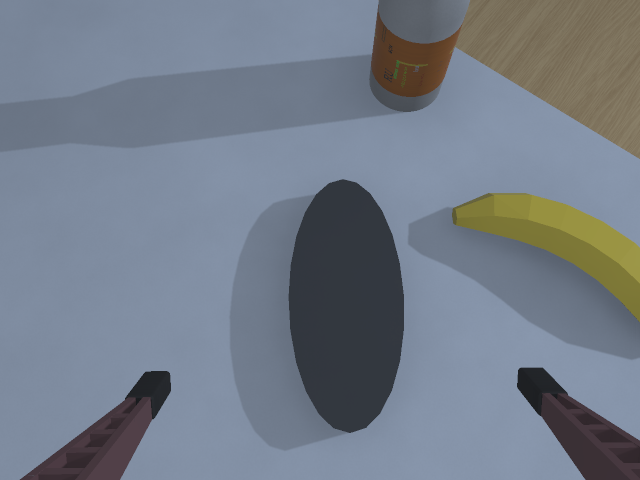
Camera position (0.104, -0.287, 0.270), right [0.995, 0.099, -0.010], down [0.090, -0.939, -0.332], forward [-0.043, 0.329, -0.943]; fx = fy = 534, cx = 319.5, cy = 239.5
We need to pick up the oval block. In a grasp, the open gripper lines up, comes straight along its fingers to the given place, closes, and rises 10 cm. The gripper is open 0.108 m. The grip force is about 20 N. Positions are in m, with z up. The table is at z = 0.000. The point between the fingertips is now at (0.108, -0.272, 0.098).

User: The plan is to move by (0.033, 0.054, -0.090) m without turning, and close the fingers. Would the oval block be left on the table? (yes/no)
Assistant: yes
